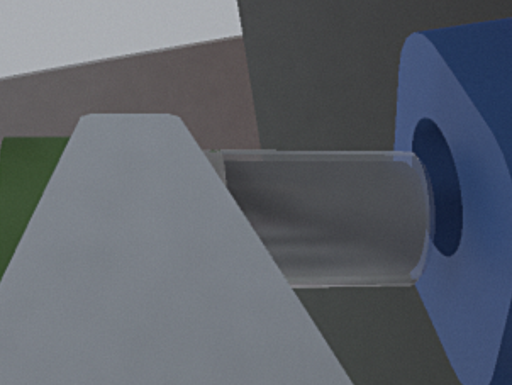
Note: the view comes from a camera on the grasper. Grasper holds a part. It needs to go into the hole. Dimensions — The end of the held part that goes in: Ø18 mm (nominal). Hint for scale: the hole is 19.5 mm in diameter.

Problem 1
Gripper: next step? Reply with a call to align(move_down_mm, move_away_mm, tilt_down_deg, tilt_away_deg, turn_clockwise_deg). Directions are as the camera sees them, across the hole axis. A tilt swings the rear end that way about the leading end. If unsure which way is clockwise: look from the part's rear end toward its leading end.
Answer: align(-3.6, 2.3, 10, 1, 0)
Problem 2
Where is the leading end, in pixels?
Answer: [415, 218]
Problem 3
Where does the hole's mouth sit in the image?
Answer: [435, 187]
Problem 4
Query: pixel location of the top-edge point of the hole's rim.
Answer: [422, 118]
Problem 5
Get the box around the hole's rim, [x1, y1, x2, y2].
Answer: [411, 117, 462, 256]
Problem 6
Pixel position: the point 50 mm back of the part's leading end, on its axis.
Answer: [40, 219]
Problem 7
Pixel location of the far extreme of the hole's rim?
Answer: [415, 192]
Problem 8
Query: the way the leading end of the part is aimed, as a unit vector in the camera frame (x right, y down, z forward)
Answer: [1.00, 0.00, 0.00]
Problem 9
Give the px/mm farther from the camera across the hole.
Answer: 2.3
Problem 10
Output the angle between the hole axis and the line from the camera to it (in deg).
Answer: 71°
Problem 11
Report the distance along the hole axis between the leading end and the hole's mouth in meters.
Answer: 0.005 m
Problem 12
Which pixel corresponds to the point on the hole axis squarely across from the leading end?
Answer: [405, 193]
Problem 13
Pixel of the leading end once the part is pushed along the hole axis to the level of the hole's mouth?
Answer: [446, 212]
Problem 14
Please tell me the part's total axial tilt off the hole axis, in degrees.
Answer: 10°
